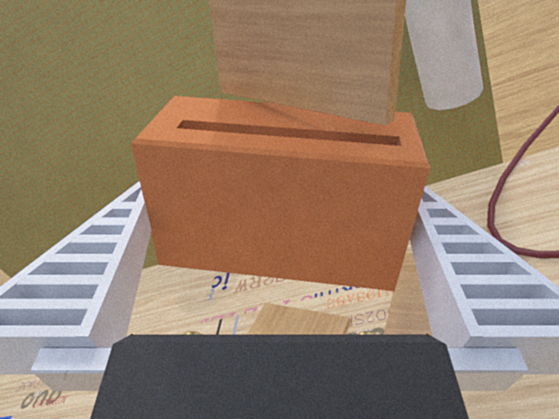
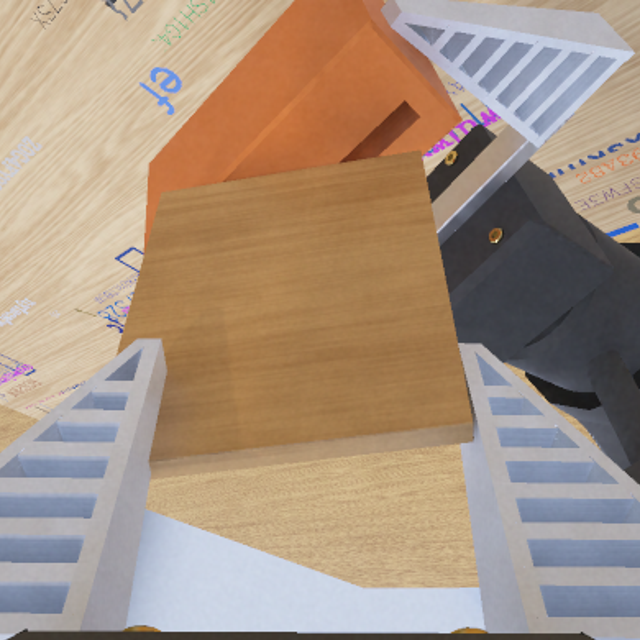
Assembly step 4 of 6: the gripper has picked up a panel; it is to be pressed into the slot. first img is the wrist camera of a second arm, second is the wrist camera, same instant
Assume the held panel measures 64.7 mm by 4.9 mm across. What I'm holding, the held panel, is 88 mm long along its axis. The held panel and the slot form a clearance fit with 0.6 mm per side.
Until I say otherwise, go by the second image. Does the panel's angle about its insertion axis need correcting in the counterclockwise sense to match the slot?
Yes.
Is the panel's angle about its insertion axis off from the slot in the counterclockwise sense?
No.
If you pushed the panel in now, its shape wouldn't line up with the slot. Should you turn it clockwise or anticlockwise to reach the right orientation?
Turn it anticlockwise.
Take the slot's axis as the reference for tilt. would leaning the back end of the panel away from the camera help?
yes
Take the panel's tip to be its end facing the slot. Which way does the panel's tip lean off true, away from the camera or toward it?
Away
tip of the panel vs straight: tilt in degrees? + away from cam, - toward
+2°
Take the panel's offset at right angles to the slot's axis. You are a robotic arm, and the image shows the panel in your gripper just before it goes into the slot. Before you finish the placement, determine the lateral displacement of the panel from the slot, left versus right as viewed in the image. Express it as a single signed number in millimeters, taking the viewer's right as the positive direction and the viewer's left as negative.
-5.3 mm
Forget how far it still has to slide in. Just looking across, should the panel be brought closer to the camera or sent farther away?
farther away
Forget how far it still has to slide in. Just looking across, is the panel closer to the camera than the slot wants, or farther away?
closer
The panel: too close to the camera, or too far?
Too close
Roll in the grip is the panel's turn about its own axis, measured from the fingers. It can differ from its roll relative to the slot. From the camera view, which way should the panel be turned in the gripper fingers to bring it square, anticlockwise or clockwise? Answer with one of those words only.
clockwise
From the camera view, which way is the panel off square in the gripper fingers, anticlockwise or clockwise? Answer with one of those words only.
anticlockwise
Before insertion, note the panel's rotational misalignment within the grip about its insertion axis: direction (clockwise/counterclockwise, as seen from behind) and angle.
Counterclockwise, 11°
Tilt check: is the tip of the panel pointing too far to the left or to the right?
right
